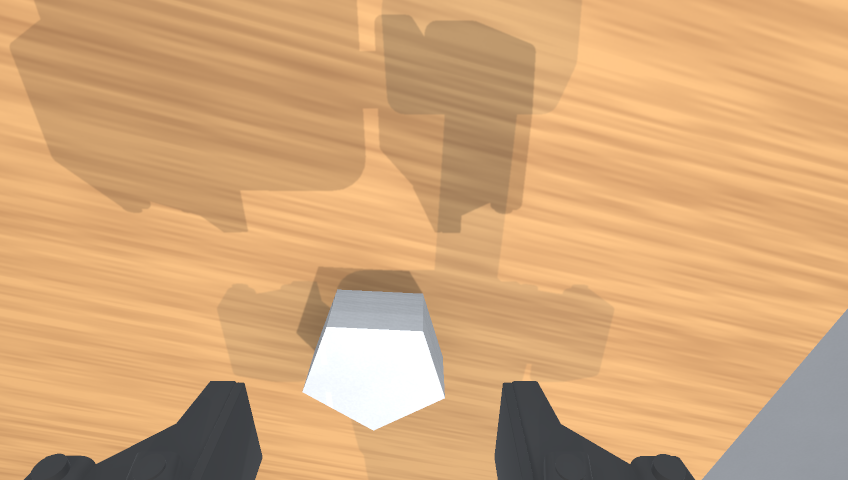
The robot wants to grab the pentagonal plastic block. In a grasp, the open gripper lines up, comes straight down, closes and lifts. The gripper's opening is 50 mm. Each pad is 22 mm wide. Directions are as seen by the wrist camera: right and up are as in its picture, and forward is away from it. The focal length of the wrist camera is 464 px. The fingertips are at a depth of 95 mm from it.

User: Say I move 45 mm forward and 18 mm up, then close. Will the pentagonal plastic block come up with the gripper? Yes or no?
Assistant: Yes
